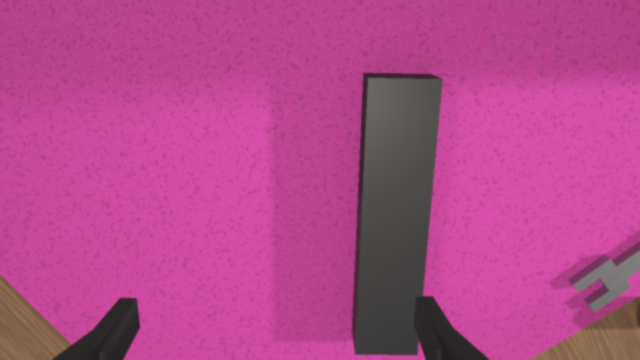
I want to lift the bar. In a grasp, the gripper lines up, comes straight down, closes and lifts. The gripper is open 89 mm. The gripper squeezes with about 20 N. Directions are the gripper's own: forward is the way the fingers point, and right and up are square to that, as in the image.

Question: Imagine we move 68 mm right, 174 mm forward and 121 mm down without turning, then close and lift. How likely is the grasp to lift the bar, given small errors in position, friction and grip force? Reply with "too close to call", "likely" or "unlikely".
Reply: likely

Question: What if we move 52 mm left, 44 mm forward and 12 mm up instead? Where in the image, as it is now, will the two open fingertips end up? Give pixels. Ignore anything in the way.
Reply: (35, 224) and (263, 224)

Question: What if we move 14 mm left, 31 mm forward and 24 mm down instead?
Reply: (133, 324) and (360, 322)
